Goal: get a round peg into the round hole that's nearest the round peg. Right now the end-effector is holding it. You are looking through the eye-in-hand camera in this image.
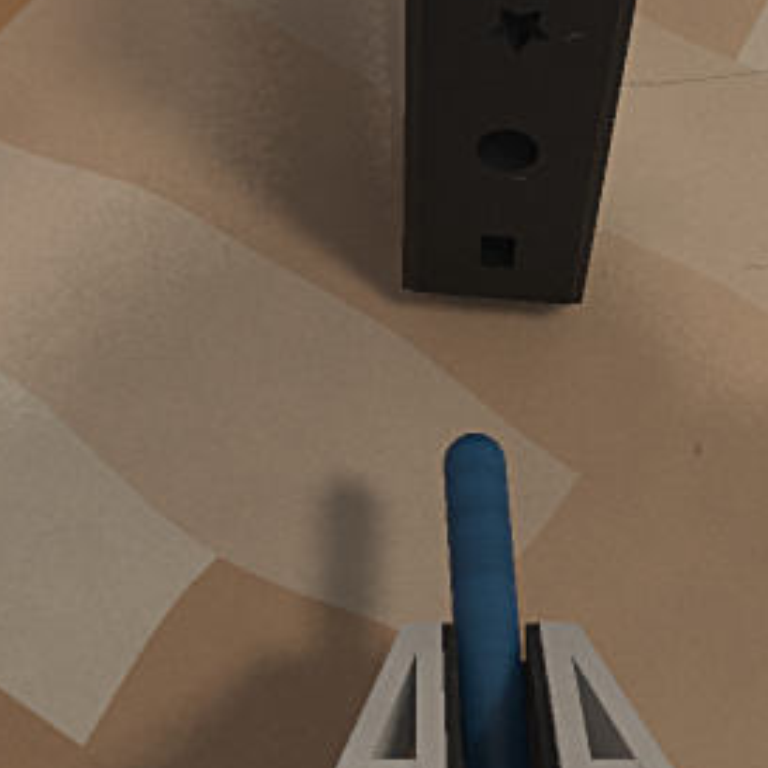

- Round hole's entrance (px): [507, 150]
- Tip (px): [472, 439]
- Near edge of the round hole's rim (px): [509, 129]
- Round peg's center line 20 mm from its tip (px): [484, 605]
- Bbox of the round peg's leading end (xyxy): [458, 430, 486, 448]
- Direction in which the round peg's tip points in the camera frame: [-0.04, -0.87, 0.50]
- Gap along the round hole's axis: 32 mm
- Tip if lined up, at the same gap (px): [484, 413]
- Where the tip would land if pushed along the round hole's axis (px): [496, 181]
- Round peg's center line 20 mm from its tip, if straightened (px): [456, 617]

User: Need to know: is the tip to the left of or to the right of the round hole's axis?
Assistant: Left

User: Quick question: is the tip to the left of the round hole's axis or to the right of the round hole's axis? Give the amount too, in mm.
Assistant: 1 mm left

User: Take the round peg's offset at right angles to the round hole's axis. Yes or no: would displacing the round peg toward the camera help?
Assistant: Yes

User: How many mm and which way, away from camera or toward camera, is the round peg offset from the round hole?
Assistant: 5 mm away from the camera.

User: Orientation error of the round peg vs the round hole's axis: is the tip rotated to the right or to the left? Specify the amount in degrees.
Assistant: 7 deg left

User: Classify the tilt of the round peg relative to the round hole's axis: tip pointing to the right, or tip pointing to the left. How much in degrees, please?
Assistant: 7 deg left

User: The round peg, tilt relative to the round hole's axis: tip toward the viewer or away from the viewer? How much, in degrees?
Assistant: 8 deg away

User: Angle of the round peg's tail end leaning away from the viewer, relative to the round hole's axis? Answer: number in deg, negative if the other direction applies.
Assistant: -8
